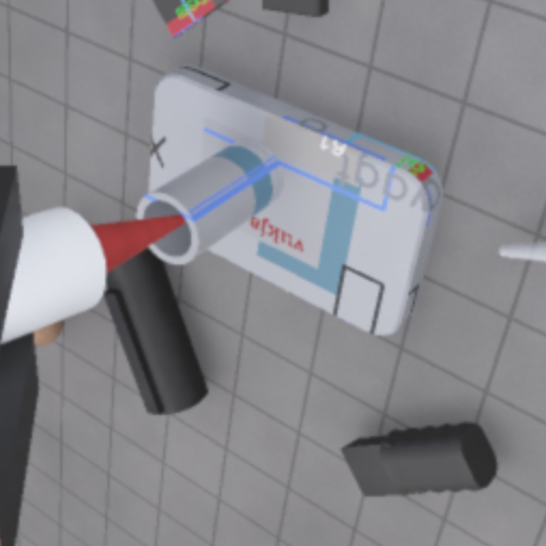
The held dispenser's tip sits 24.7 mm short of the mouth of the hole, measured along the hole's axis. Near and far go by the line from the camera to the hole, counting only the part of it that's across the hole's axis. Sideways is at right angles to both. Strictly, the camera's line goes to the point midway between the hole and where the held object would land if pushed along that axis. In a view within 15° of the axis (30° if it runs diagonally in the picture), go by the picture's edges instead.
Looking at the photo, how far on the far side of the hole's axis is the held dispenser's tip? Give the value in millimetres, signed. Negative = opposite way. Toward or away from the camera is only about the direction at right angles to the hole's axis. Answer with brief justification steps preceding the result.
Tip at (180, 219), hole at (167, 229)
Gap along the axis ≈ 24.7 mm
Pushed straight in, it lands at (256, 170)
Its miss has a component of 106.7 px towards the camera
Scale that way ≈ 3.25 px/mm
Offset = 106.7 / 3.25 = 32.8 mm
Final answer: -32.8

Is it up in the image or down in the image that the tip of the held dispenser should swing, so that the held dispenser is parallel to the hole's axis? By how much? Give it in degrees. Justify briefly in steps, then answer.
Tip at (180, 219)
30 mm back along its center line: (54, 264)
If it were straight, that would be at (69, 292)
The difference has a component of 31.4 px up in the image
At about 5.97 px/mm, that's 31.4 / 5.97 = 5.3 mm
Its back end leans asin(5.3 / 30) = 10° that way, so its tip points down in the image
Final answer: Up, 10°
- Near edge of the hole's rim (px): (184, 217)
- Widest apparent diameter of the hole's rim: 62 px
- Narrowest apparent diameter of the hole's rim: 41 px
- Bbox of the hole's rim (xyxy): [143, 200, 191, 257]
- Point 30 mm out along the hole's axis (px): (75, 288)
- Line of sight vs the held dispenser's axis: 48°
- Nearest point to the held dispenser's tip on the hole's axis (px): (92, 277)
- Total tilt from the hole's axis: 10°
